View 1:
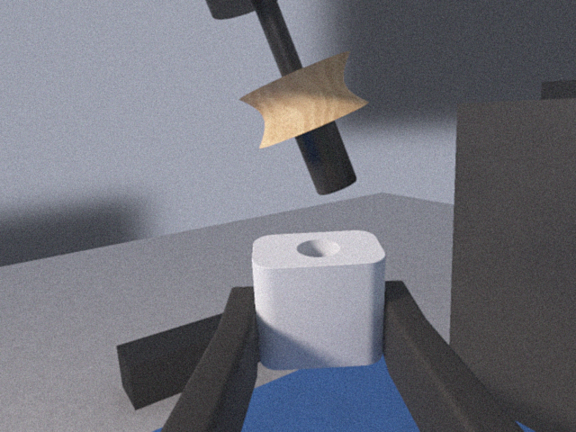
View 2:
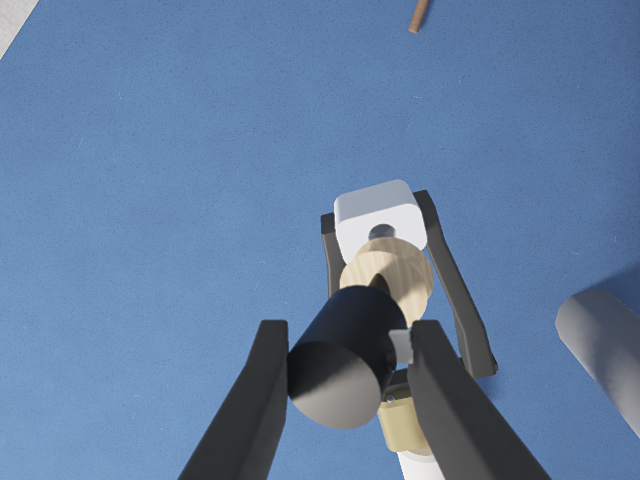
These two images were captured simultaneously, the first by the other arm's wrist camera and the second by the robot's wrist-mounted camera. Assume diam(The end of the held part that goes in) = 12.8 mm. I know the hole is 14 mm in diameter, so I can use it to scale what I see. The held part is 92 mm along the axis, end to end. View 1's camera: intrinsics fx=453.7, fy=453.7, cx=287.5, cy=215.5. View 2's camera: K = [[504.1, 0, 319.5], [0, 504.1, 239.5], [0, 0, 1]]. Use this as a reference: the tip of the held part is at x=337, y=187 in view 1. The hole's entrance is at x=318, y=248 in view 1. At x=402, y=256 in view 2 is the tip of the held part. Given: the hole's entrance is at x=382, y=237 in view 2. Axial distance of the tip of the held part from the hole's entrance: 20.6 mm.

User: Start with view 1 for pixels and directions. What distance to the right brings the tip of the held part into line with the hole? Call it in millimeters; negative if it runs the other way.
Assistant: -6.3

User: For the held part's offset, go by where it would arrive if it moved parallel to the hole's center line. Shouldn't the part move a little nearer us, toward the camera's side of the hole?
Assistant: No

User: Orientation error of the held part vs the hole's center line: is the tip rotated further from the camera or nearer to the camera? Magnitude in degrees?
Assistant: 5° nearer

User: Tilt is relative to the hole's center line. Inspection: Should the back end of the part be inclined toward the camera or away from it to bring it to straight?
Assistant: The back end should be inclined 5° toward the camera.
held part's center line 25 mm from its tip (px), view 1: x=306, y=108
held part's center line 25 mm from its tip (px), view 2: x=388, y=281
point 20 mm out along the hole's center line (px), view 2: x=387, y=255
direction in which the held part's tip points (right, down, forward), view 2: [0.36, -0.37, 0.86]
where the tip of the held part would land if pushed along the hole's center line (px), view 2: x=396, y=237
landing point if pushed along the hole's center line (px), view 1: x=337, y=249
